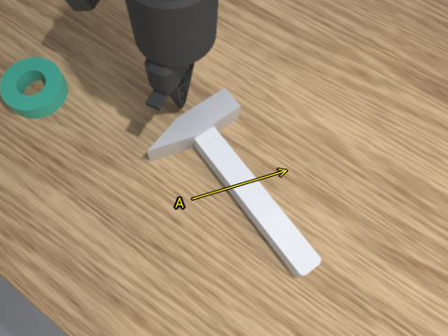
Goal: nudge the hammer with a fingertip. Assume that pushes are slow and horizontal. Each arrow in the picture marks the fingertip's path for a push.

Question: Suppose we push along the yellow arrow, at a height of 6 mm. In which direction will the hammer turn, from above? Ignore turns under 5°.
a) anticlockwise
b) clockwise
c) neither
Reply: a
